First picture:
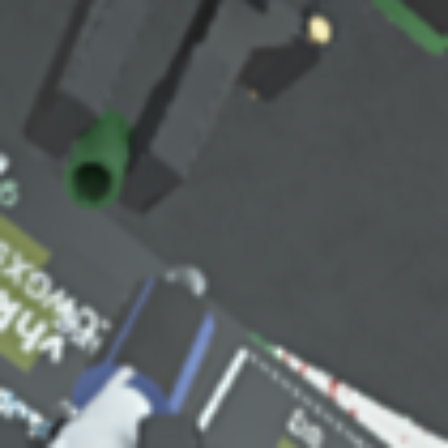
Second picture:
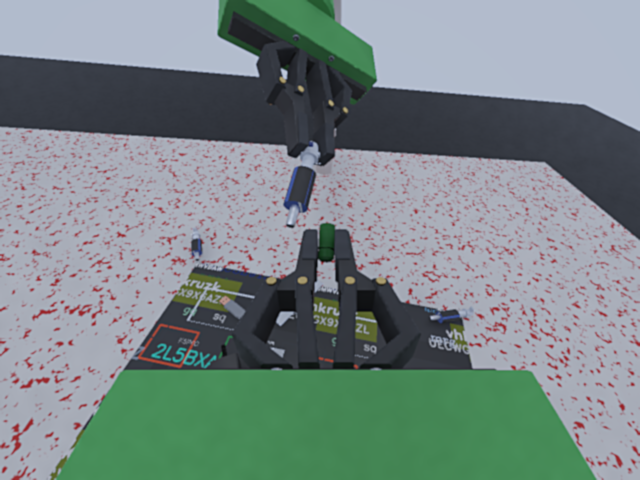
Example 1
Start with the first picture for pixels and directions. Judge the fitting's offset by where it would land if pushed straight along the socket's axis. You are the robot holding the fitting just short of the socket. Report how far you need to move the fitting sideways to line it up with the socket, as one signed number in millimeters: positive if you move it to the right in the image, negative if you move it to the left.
-21 mm

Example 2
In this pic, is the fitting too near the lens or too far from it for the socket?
Too far

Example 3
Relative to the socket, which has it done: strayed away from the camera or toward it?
away

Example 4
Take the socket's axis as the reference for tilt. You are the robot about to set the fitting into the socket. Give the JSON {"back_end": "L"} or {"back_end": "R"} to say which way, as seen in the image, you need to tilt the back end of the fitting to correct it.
{"back_end": "R"}
